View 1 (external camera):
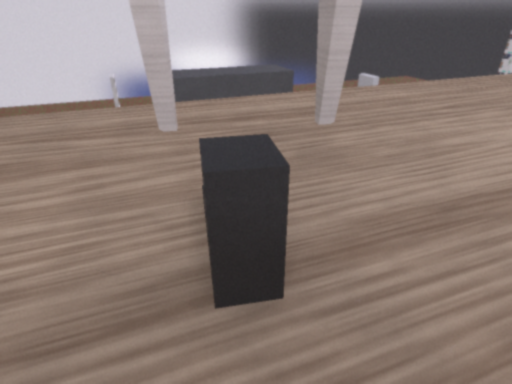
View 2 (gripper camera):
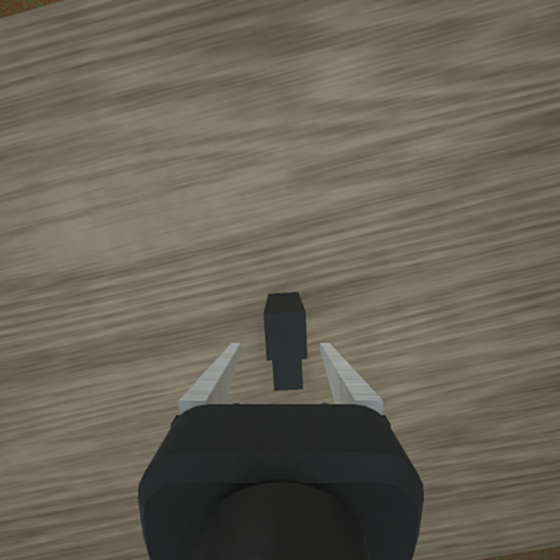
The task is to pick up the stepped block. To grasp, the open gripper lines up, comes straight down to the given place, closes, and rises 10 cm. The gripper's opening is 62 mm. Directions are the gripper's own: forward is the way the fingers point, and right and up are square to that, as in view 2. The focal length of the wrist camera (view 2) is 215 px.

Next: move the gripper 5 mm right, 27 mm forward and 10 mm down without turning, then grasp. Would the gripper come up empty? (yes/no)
no

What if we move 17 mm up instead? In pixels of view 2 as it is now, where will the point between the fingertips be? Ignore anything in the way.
[280, 325]

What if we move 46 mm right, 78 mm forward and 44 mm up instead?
[322, 275]

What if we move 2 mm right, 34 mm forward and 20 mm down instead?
[282, 349]

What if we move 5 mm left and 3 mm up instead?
[273, 342]

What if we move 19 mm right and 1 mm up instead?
[304, 345]

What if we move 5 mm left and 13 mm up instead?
[273, 330]

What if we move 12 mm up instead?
[280, 331]

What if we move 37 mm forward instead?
[280, 327]
